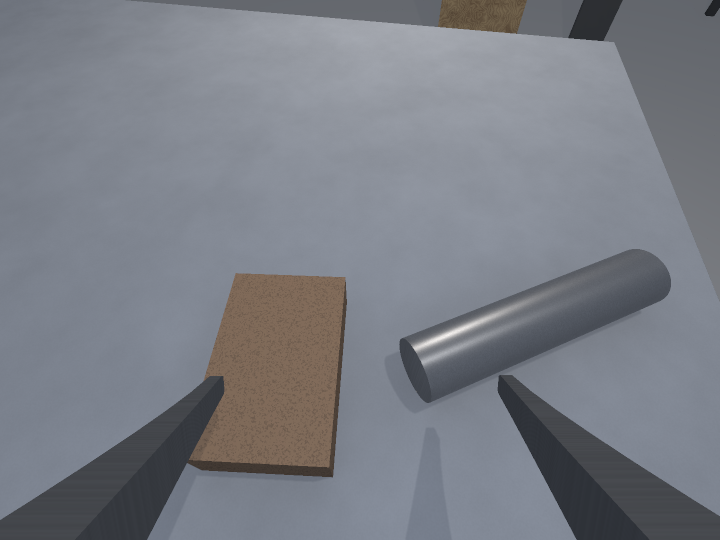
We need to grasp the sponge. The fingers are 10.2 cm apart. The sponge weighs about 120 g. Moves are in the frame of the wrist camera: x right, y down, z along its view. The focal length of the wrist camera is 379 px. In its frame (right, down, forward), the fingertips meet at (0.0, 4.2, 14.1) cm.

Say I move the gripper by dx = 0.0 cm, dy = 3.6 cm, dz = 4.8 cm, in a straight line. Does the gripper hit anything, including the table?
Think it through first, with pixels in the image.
Path of the gripper's tip: (360, 383) to (361, 425)
Height above the table: 5.9 cm to -0.1 cm
After 3.1 cm, a finger hits the sponge at (244, 414).
Answer: Yes
